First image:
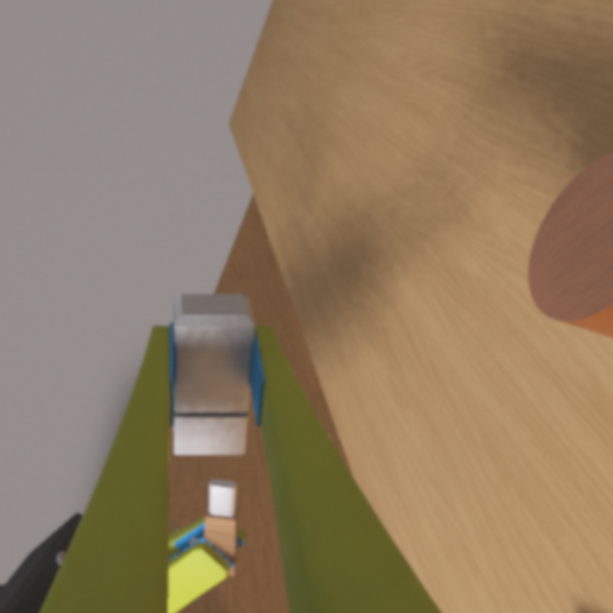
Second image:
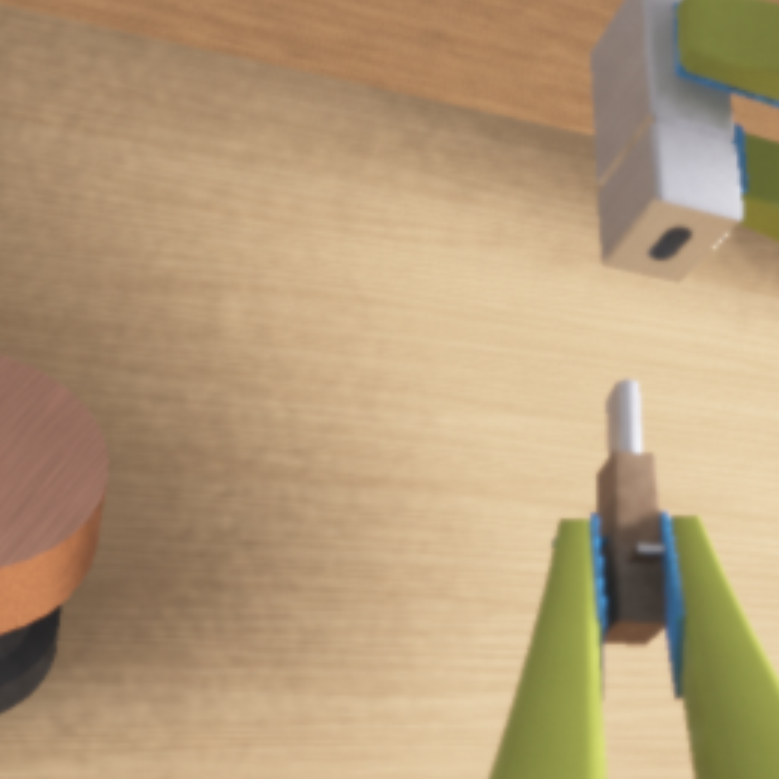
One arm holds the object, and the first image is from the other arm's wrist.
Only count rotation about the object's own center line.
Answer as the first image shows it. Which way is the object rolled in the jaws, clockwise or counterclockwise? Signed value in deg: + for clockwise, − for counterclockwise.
-14

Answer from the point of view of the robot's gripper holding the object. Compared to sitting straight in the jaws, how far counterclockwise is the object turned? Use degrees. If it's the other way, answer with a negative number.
-14

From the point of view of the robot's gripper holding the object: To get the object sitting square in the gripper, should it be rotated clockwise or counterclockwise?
counterclockwise

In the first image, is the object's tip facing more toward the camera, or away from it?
toward

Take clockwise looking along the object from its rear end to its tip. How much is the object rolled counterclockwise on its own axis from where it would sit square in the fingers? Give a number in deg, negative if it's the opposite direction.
-14
